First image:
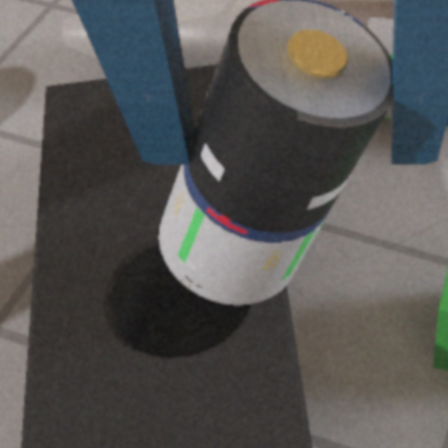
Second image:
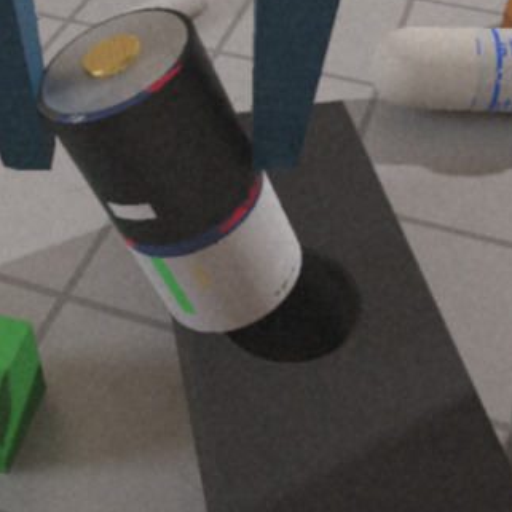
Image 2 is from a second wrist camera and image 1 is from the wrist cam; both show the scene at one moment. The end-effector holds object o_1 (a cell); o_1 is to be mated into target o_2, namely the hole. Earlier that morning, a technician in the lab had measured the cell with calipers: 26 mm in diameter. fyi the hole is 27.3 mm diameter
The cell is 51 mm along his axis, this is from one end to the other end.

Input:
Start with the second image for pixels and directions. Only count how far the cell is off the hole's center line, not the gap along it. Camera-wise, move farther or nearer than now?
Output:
Farther
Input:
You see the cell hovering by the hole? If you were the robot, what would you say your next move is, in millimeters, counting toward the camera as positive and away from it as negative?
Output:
-3.6 mm
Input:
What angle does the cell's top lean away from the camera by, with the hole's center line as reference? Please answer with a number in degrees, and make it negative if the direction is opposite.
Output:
0
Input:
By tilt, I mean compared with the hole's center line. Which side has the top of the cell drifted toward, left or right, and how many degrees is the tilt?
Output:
Left, 21°
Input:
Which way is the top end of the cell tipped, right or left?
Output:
It's tipped left.
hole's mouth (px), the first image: (181, 291)
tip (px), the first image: (230, 243)
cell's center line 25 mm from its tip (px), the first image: (268, 160)
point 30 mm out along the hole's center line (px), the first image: (154, 190)
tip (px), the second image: (232, 273)
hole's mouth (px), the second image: (286, 300)
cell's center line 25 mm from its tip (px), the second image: (179, 177)
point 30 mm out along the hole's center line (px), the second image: (293, 187)
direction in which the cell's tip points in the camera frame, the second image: [0.36, 0.71, 0.60]
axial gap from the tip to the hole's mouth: 11.4 mm
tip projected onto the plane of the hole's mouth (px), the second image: (232, 312)
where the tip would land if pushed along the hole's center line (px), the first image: (236, 278)
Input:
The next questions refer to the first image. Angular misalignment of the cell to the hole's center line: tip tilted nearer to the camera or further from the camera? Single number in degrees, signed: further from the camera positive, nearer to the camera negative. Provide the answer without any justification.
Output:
8
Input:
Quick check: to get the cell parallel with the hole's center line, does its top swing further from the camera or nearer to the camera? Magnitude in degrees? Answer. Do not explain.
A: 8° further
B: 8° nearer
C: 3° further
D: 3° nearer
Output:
A
